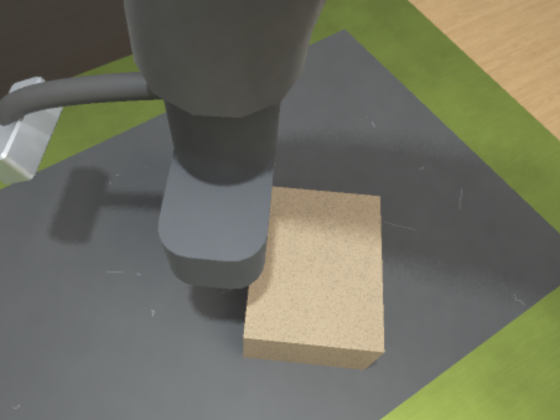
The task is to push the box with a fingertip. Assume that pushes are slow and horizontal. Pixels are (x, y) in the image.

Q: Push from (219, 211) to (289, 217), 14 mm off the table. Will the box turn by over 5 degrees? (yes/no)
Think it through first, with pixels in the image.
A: In the image, it goes mostly right.
The center of mass is at (311, 276). Projected to the push's height, it's at (309, 283).
The push's line passes above the center of mass.
Pushing right, above the center of mass, turns it clockwise.
Answer: yes
